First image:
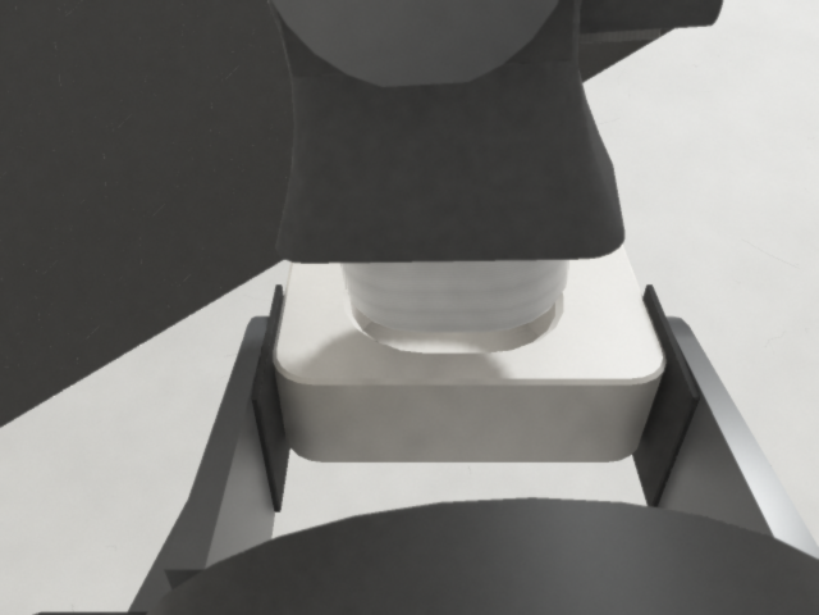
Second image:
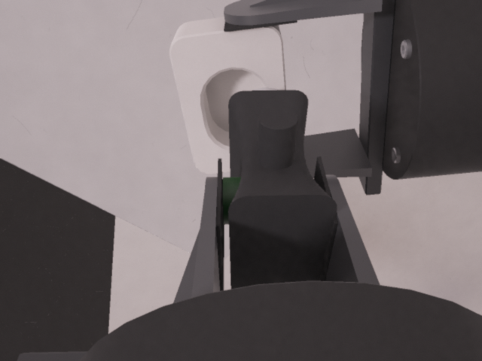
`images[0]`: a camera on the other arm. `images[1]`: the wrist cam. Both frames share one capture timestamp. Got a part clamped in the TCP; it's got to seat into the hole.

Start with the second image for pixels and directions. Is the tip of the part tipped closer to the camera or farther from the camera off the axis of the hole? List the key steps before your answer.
If it were straight, the part would be seen about 28° from end-on
It's seen about 35° from end-on
Its tail end leans 35 - 28 = 7° farther from the camera, so its tip points closer to the camera
=> Closer
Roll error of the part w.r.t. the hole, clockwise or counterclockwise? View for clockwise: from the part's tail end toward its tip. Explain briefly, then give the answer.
Across its tip, its midline runs from (234, 124) to (293, 123)
Matched to the hole, that would run from (234, 127) to (293, 120)
So it's rolled about 7° clockwise
=> Clockwise
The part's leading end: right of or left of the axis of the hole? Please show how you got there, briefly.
Tip at (263, 124), hole at (237, 112)
Gap along the axis ≈ 9.3 mm
Pushed straight in, it lands at (262, 110)
Its miss has a component of 25.4 px right
Scale that way ≈ 3.06 px/mm
Offset = 25.4 / 3.06 = 8.3 mm
=> Right
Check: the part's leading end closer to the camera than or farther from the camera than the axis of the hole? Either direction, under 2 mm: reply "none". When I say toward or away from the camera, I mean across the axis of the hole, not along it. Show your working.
The second image: tip at (263, 124), hole at (237, 112)
The first image: tip at (455, 279), hole at (452, 294)
Let g be the gap along the axis, d the offset away from the second image's camera, and s the offset to the right in the second image
s ≈ 8.3 mm
In the second image it looks 3.5 mm out along the axis: 0.44 g + 0.9 d - 0.06 s = 3.5
In the first image it looks 1.8 mm out along the axis: 0.77 g - 0.01 d - 0.64 s = 1.8
Solving: g = 9.2 mm, d = -0.1 mm
=> none
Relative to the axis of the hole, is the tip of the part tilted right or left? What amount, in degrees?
1 degree left
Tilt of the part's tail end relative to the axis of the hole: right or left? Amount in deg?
1 degree right
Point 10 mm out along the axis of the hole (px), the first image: (456, 235)
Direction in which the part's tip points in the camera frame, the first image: [0.12, 0.75, 0.66]
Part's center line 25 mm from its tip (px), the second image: (269, 177)
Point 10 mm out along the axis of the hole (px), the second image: (237, 126)
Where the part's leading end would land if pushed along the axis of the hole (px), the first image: (452, 335)
